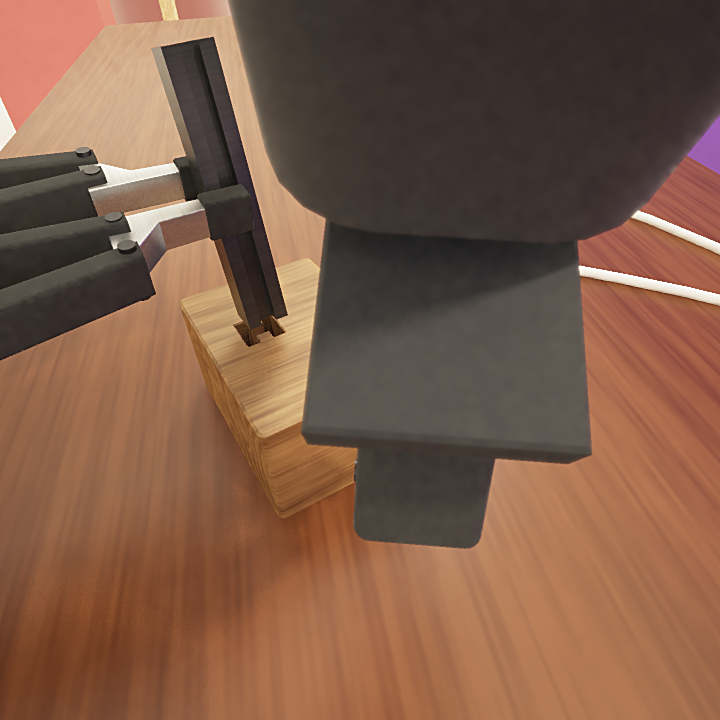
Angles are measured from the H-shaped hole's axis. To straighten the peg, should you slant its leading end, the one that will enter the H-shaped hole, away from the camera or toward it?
away
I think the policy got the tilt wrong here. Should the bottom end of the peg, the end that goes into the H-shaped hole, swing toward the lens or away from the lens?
away
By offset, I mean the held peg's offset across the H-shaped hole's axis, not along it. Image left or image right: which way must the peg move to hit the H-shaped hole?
Image left
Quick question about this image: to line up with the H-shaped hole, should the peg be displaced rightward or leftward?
It should be displaced leftward.
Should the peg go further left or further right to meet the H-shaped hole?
left
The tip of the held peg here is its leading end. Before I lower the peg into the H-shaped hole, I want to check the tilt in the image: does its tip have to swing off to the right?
No
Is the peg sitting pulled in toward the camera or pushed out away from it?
Pulled in toward the camera, 2.4 mm.
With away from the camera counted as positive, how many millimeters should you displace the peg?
2.4 mm
